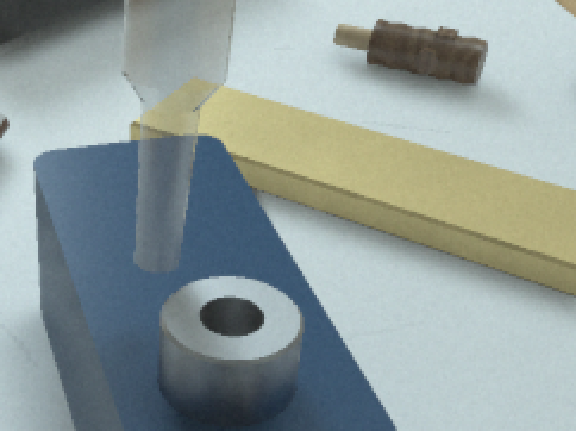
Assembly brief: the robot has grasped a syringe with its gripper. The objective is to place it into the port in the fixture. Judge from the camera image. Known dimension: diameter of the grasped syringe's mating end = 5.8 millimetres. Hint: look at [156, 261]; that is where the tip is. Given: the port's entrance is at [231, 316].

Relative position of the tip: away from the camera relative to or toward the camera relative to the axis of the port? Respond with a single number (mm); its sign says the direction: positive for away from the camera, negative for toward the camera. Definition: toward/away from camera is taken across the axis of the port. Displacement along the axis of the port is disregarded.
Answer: 8.2
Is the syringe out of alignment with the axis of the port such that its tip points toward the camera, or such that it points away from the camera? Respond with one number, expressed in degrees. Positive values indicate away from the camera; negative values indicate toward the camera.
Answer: -5.9
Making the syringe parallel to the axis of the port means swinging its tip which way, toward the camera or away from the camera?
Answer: away
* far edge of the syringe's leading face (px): [157, 251]
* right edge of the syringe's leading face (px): [178, 264]
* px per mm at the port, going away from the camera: 6.1
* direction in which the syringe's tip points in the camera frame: [-0.06, 0.83, 0.56]
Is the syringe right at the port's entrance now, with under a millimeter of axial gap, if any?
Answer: yes
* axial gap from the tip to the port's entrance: 0.4 mm
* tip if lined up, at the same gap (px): [232, 313]
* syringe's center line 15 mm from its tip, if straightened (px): [160, 136]
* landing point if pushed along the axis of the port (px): [156, 265]
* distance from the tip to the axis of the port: 11.5 mm
